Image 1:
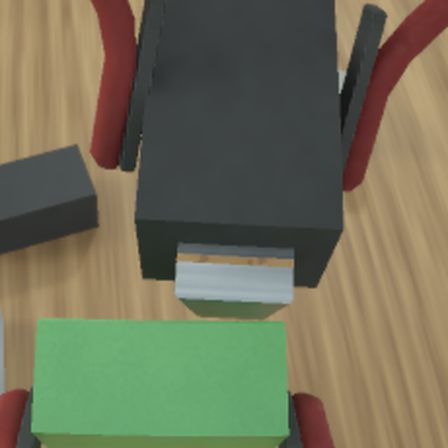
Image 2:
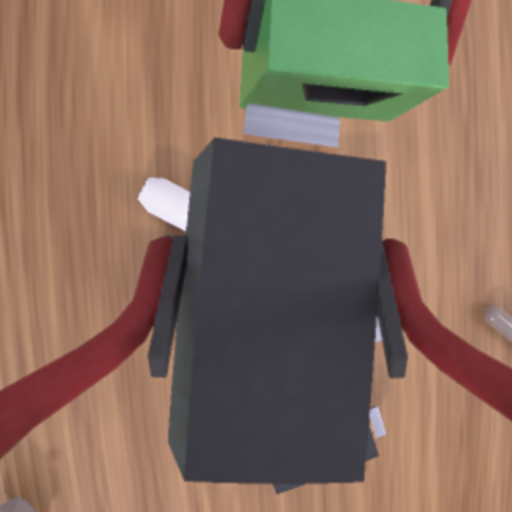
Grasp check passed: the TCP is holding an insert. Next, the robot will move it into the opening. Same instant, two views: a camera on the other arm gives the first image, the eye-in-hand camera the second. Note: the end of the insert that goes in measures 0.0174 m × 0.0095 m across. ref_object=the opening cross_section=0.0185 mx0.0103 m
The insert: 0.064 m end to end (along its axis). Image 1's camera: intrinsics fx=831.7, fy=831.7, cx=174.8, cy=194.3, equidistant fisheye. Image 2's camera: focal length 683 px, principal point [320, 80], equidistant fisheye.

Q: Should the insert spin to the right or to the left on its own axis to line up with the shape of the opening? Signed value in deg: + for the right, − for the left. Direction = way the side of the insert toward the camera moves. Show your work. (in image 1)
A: Across its tip, its midline runs from [179, 307] to [284, 312]
Matched to the opening, that would run from [179, 306] to [284, 313]
So it's rolled about 1° to the left
Answer: 1

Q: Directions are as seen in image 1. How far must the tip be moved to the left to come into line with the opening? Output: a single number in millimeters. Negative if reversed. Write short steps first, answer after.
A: Tip at [232, 310], opening at [157, 340]
Gap along the axis ≈ 4.9 mm
Pushed straight in, it lands at [232, 341]
Its miss has a component of 74.7 px to the right
Scale that way ≈ 6.7 px/mm
Offset = 74.7 / 6.7 = 11.1 mm
Answer: 11.1

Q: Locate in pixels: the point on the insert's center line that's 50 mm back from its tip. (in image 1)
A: [240, 38]

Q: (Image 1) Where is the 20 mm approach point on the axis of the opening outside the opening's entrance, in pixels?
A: [159, 217]

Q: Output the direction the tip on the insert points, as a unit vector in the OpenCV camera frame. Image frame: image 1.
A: [-0.06, 0.90, -0.42]

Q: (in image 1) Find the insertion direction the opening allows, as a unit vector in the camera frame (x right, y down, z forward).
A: [-0.01, 0.91, -0.42]

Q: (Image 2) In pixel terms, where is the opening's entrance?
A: [344, 96]

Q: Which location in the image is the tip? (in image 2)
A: [287, 115]

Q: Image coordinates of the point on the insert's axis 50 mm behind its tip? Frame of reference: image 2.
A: [264, 388]

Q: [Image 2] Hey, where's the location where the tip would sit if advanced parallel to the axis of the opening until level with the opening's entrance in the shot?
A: [288, 90]
